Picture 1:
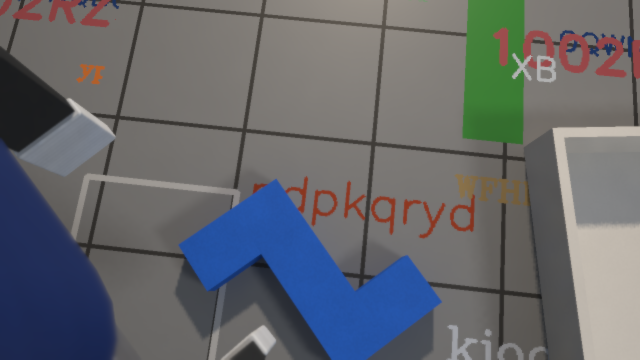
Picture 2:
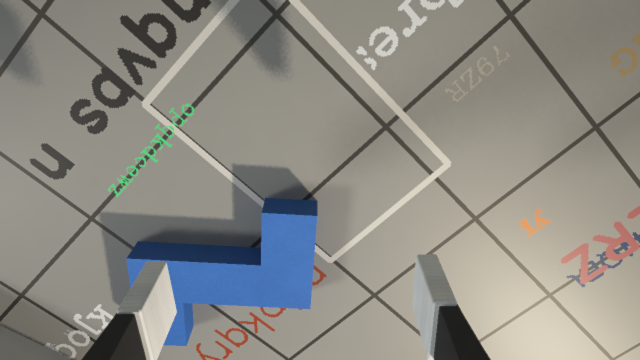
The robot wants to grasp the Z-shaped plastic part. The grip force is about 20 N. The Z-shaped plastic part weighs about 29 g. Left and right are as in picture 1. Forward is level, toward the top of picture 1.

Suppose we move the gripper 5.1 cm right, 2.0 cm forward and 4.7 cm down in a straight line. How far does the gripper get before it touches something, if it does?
About 5.8 cm
